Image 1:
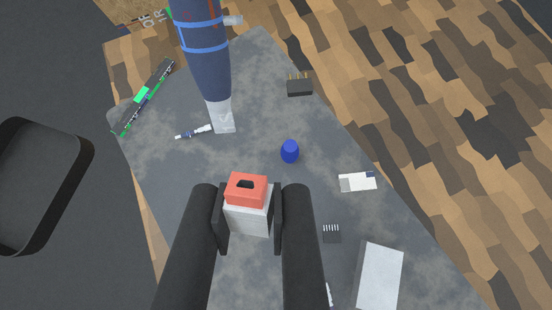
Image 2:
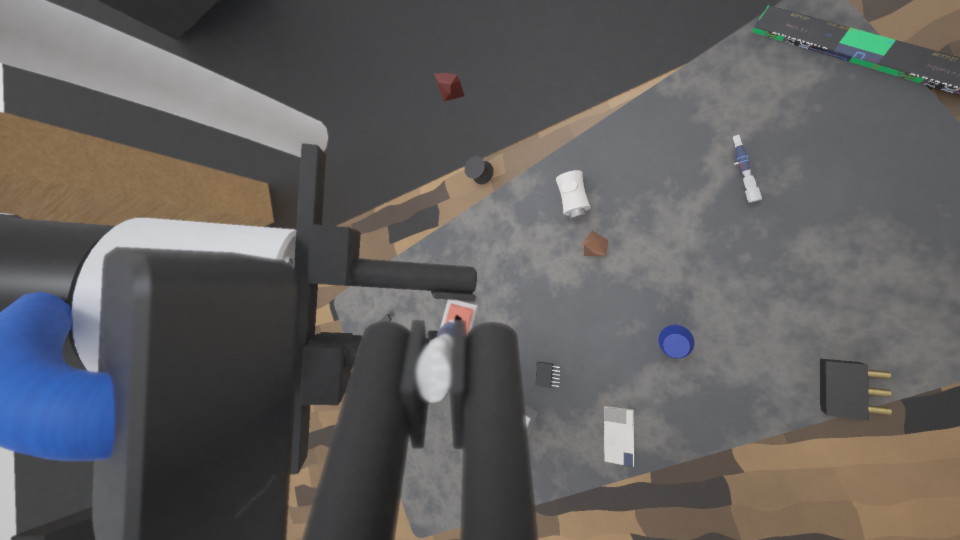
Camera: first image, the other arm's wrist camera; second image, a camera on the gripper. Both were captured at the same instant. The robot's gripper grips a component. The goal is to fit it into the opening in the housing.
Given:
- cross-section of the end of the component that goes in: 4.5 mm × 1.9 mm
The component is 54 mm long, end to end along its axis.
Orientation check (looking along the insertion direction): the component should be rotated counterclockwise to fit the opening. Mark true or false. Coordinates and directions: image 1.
False
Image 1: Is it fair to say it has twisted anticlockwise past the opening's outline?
Yes
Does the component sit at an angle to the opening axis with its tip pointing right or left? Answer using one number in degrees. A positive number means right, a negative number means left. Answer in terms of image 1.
0
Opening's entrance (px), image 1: (245, 183)
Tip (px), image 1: (225, 130)
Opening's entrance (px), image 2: (457, 322)
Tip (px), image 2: (452, 326)
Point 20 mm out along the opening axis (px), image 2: (454, 331)
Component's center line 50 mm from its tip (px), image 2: (435, 370)
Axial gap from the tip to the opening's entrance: 21.5 mm
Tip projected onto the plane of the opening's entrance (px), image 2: (456, 317)
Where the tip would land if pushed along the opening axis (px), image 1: (239, 185)
